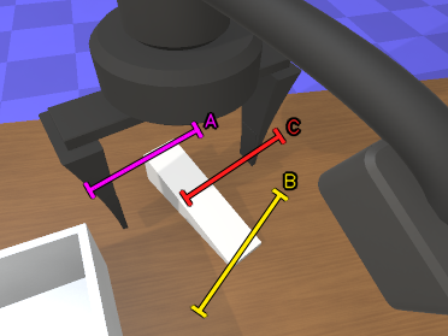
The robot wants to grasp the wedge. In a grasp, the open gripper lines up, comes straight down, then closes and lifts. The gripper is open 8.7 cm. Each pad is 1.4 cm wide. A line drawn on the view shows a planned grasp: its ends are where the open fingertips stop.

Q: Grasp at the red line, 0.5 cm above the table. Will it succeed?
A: No
